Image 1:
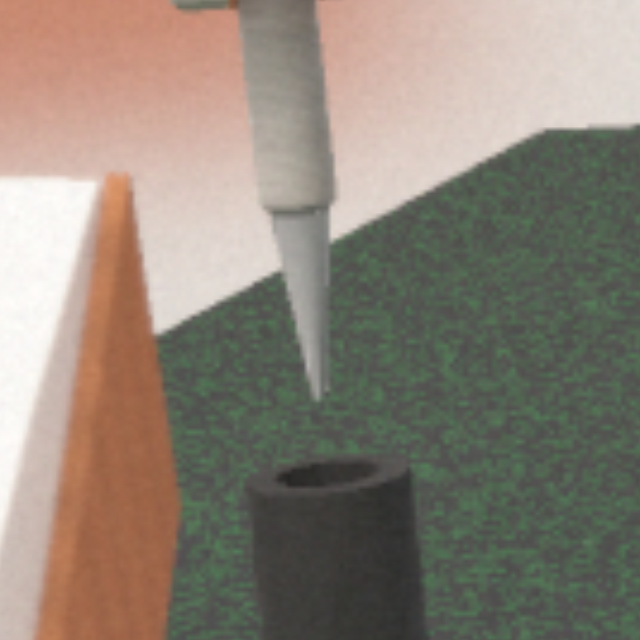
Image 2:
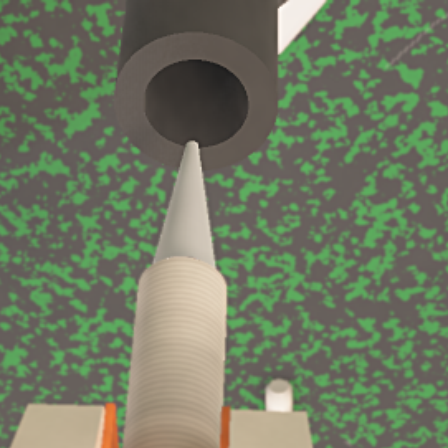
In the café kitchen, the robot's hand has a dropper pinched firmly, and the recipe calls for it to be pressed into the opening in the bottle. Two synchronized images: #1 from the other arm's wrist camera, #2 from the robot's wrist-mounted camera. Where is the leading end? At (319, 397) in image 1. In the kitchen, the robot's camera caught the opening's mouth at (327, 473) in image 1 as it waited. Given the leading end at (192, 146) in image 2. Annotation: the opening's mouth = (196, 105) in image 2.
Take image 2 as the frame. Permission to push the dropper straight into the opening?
Yes. It's lined up and straight, so push it straight in.
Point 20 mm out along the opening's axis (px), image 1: (304, 264)
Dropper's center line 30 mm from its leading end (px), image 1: (284, 77)
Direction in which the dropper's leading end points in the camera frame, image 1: [0.09, 0.98, 0.20]
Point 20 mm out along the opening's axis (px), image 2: (186, 249)
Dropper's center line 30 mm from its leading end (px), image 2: (175, 395)
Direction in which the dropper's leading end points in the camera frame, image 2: [0.03, -0.79, 0.61]
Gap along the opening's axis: 7.6 mm
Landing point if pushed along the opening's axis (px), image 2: (195, 94)
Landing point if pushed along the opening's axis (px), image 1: (328, 476)
